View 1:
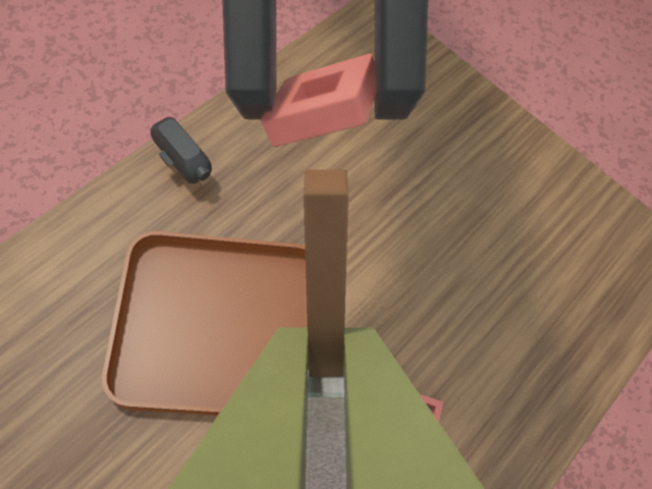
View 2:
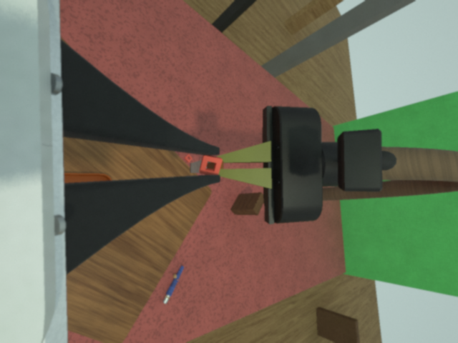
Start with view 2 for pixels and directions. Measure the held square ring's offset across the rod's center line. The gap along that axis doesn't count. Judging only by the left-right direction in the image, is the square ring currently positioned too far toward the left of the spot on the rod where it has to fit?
Yes
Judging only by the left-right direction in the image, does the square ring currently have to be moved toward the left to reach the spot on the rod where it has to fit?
No
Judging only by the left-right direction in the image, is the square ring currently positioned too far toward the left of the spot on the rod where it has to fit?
Yes
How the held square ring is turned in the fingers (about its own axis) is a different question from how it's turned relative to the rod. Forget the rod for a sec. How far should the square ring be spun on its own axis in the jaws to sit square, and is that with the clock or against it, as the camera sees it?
12 degrees against the clock
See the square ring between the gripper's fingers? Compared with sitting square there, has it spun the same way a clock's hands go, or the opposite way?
It has spun the same way as a clock's hands, by 12°.
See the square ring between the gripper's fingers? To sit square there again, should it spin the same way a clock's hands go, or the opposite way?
It should spin the opposite way to a clock's hands, by 12°.
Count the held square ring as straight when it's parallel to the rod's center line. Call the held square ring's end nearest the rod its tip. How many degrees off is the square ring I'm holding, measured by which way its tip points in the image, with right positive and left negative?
3°
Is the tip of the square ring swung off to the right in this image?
Yes.
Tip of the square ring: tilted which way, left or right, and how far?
3° to the right
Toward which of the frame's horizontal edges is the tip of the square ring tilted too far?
Toward the top edge
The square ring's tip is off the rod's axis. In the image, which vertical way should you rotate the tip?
Down
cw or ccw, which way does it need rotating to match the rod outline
ccw
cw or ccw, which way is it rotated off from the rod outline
cw
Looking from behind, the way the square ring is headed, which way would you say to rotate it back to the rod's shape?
Counterclockwise.
